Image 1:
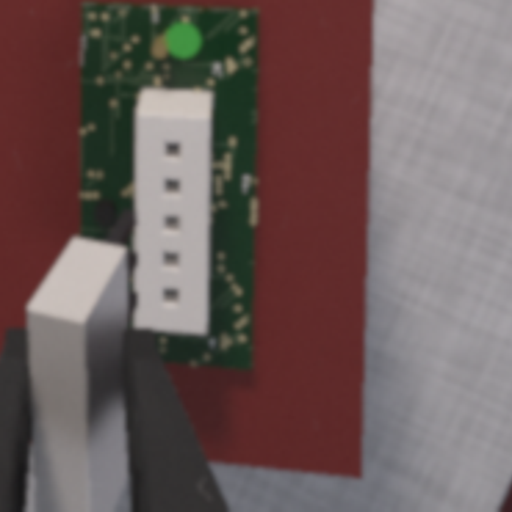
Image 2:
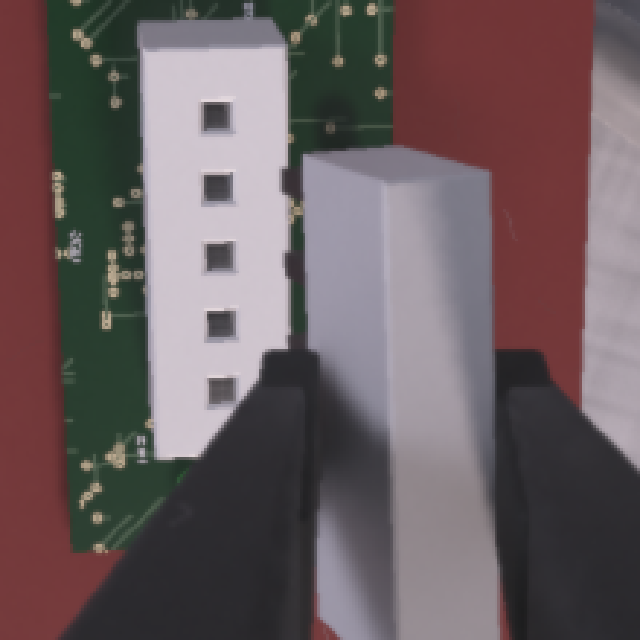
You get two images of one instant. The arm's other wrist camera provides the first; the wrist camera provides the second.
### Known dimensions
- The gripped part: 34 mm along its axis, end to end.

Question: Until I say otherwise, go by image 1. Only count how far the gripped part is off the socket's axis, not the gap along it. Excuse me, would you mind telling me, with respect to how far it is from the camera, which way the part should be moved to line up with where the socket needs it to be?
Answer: Nearer the camera
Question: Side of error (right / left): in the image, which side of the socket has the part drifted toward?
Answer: Left
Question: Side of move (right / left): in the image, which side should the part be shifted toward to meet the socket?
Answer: Right
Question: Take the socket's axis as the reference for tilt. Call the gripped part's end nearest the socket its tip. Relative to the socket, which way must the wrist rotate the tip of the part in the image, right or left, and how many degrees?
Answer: Left, 11 degrees
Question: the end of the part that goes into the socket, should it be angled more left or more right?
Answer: left
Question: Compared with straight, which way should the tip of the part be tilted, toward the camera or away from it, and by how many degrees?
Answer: Away from the camera, 9°
